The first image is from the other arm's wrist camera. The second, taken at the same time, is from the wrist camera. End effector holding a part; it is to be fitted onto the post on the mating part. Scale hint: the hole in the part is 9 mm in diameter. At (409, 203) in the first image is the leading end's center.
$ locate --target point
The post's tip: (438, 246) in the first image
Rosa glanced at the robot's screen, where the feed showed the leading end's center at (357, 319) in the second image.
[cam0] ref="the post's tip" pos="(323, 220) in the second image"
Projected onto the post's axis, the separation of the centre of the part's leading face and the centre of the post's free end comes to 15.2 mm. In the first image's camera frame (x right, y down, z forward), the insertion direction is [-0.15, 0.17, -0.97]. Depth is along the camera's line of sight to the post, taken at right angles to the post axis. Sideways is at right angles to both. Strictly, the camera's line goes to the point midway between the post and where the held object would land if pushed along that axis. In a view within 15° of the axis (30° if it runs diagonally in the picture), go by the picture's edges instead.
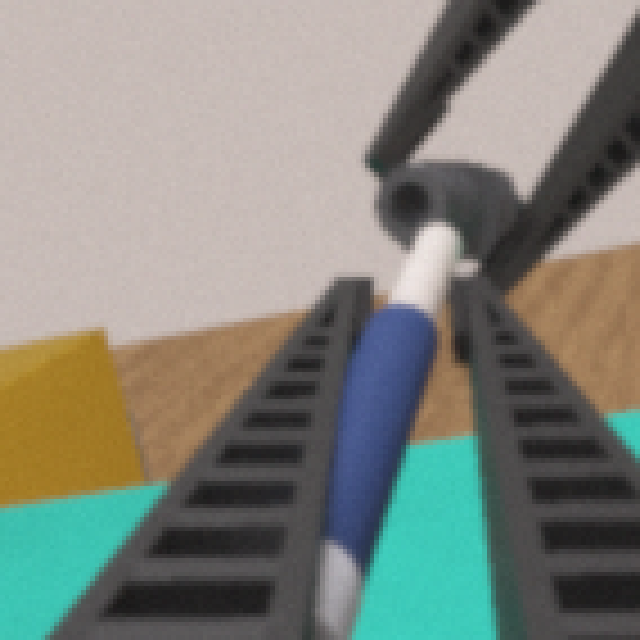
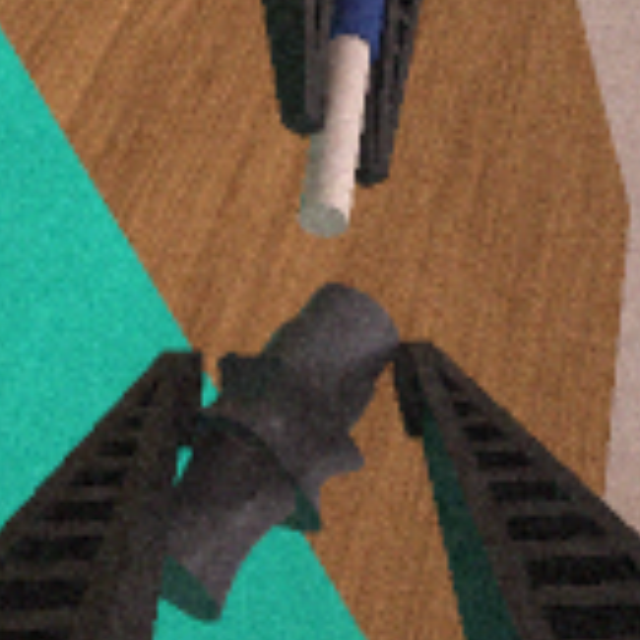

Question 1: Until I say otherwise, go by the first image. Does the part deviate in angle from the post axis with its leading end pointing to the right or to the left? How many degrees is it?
23° left
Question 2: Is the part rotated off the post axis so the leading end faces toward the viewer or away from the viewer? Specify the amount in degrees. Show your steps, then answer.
Leading end at (409, 203)
30 mm back along its center line: (464, 213)
If it were straight, that would be at (430, 164)
The difference has a component of 25.6 px away from the viewer
At about 4.26 px/mm, that's 25.6 / 4.26 = 6.0 mm
Its back end leans asin(6.0 / 30) = 12° that way, so its leading end points toward the viewer
Answer: 12° toward
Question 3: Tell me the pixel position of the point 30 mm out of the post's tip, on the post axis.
(457, 198)
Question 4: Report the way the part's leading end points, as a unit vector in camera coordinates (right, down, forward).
[-0.40, -0.19, -0.90]
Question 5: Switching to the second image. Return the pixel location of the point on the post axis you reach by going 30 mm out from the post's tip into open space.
(299, 381)
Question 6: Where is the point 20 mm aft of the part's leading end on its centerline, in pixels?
(287, 414)
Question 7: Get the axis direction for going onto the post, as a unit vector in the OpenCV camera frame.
[0.13, -0.71, 0.70]
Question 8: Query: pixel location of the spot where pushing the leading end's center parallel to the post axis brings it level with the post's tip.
(366, 241)
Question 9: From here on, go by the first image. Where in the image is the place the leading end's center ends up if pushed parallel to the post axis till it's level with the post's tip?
(396, 228)
